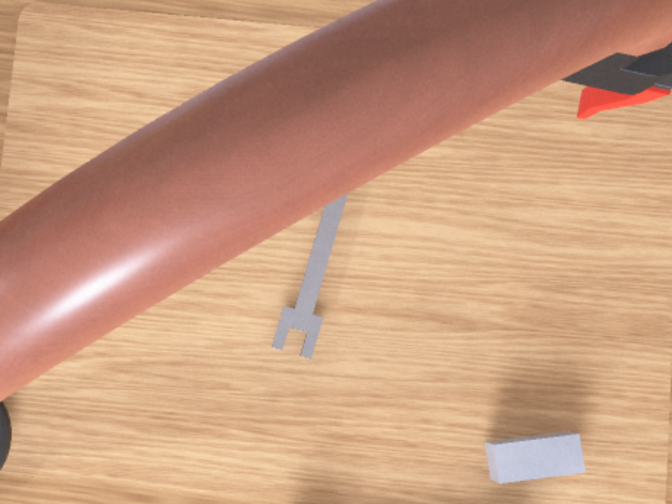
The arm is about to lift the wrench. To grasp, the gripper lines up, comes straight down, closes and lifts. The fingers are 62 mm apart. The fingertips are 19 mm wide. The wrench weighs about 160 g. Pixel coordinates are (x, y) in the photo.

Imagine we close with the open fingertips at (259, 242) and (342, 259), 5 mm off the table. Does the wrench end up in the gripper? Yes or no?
Yes
